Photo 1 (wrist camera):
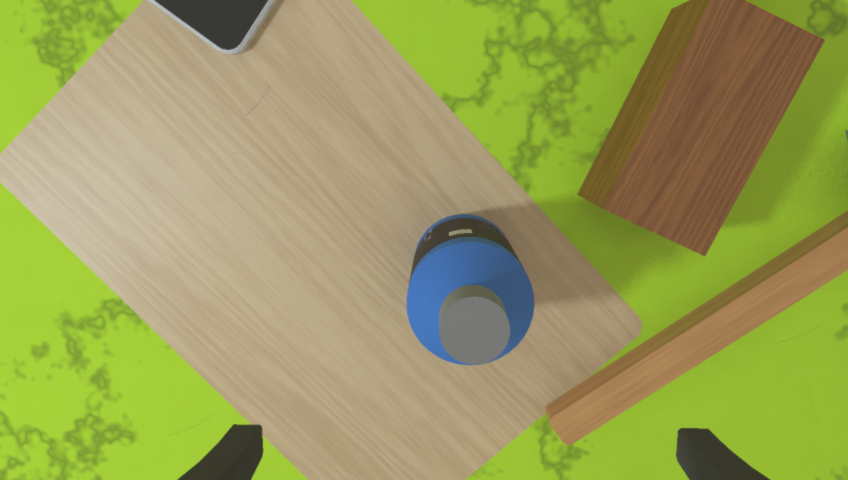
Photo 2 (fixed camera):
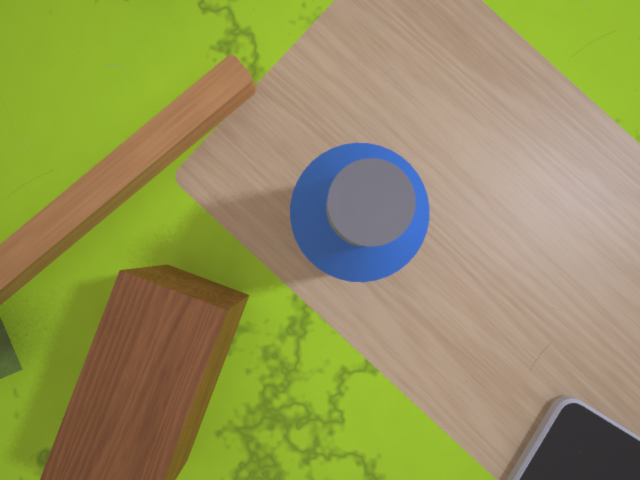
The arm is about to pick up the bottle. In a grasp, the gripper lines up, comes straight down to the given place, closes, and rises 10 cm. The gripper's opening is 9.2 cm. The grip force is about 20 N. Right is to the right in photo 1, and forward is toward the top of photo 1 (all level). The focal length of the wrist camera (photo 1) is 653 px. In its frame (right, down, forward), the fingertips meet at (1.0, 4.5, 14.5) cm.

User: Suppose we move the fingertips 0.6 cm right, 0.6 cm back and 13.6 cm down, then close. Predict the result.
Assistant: It's held firmly, and lifts cleanly.

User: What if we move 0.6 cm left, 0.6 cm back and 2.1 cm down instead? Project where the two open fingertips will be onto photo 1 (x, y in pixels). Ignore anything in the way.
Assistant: (260, 422) and (620, 425)

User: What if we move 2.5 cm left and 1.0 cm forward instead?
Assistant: (149, 395) and (565, 398)

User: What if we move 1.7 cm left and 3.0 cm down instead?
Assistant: (229, 385) and (571, 387)

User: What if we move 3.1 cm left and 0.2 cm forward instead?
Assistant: (125, 428) and (536, 432)
